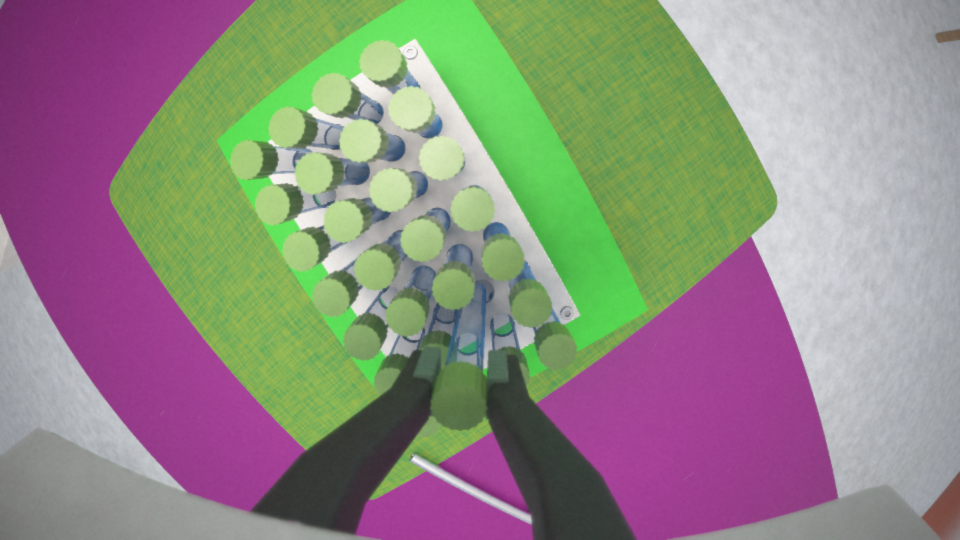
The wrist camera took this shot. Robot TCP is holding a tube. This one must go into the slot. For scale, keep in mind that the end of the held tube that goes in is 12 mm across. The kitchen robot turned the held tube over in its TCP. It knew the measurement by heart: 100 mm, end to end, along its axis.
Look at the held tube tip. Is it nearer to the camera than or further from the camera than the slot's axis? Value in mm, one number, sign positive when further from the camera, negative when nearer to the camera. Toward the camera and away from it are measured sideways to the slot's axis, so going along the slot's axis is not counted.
-0.2
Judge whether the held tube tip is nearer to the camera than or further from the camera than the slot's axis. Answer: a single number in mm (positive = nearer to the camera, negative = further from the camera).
0.2
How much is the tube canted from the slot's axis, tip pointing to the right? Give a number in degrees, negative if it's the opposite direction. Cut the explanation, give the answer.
2
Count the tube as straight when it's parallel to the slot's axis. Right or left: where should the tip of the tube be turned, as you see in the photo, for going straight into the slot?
left
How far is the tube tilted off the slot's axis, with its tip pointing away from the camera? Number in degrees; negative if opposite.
-1
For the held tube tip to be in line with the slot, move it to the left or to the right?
Right
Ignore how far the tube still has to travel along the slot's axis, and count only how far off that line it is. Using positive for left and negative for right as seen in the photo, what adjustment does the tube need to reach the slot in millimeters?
-3.5 mm
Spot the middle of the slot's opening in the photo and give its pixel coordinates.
(481, 292)
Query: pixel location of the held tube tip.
(474, 292)
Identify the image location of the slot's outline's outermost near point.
(481, 279)
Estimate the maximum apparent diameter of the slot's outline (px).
26 px
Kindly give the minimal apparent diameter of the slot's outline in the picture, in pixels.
25 px
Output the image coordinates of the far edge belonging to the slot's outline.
(481, 304)
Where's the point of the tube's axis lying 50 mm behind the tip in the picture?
(468, 333)
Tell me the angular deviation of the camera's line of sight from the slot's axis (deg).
17°
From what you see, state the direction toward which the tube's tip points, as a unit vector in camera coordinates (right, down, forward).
[0.03, -0.25, 0.97]
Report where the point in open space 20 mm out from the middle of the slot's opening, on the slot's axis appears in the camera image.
(482, 304)
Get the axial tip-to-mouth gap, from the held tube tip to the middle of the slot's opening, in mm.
1.5 mm
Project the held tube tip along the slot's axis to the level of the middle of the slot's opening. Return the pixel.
(474, 291)
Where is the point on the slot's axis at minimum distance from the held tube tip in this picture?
(481, 292)
